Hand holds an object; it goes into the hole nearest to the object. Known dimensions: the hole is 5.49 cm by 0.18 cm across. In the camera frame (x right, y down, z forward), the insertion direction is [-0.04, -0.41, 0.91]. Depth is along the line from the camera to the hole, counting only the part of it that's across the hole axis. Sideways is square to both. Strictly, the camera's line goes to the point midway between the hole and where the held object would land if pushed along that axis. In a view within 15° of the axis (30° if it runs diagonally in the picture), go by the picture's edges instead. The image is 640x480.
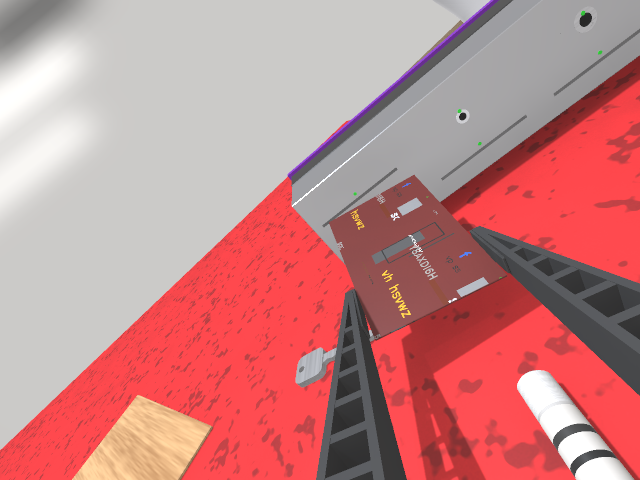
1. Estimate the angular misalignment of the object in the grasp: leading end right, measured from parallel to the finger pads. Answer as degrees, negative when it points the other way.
-2
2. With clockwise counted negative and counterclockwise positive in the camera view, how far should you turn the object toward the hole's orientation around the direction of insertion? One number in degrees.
+10°
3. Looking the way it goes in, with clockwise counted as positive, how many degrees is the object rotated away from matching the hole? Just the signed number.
+10
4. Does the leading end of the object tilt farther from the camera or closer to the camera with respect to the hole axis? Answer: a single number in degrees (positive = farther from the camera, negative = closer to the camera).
-14
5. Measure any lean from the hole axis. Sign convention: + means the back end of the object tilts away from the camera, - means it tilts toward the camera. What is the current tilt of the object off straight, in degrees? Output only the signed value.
+14
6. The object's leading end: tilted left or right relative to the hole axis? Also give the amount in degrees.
left, 1°
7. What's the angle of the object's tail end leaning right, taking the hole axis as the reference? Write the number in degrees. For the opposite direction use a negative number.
1
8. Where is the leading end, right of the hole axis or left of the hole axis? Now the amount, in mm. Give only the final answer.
right, 6 mm
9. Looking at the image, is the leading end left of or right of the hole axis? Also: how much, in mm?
right, 6 mm
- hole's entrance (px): (358, 198)
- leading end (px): (370, 199)
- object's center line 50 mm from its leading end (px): (403, 252)
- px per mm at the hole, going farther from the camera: 1.6
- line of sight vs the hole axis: 20°
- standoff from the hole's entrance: 10 mm
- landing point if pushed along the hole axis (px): (367, 194)
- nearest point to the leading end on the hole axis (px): (361, 203)
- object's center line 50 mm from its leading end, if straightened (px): (391, 233)
